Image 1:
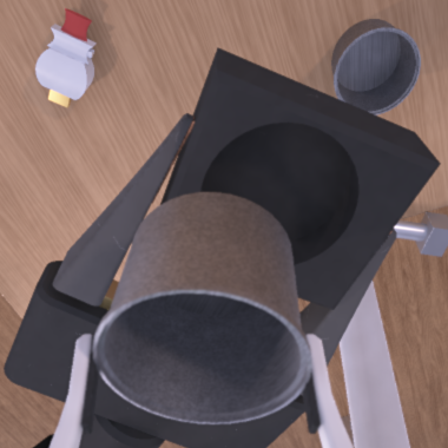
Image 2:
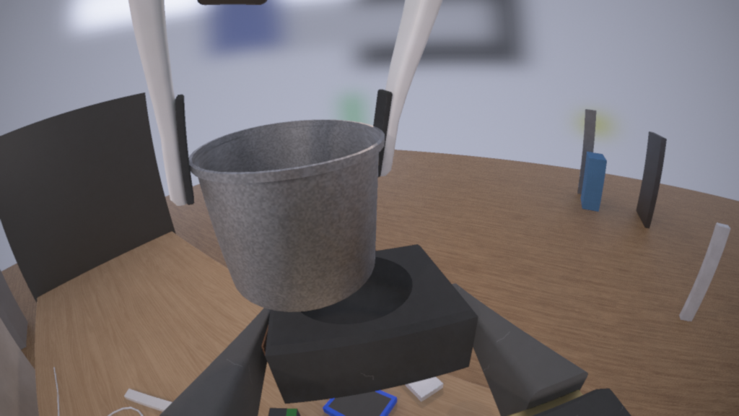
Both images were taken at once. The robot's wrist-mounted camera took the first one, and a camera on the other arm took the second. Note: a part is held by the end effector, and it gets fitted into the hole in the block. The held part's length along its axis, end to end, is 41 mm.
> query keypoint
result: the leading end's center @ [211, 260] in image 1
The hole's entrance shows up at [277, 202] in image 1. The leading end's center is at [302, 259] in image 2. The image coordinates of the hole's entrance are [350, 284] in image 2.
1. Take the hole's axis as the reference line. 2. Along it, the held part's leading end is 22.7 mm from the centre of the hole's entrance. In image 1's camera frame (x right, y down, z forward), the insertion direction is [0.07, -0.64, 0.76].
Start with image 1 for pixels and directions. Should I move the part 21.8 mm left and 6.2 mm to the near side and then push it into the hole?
Not yet. That move goes the wrong way. Tilt the part's tail end 3 deg right and 8 deg to the near side, pivoting on its leading end. Shift the part 21.8 mm right and 6.2 mm to the near side. Then slide it straight in.
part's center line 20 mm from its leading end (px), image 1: [206, 307]
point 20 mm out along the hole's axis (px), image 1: [282, 233]
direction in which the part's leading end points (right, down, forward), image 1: [0.10, -0.74, 0.66]
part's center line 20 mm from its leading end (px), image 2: [293, 205]
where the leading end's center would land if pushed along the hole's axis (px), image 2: [312, 312]
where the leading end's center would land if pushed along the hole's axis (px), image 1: [212, 224]
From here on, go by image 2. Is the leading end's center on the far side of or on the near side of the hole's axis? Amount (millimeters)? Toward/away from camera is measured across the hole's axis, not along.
15.5 mm to the near side
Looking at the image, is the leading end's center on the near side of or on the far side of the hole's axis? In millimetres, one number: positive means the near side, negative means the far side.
+15.5
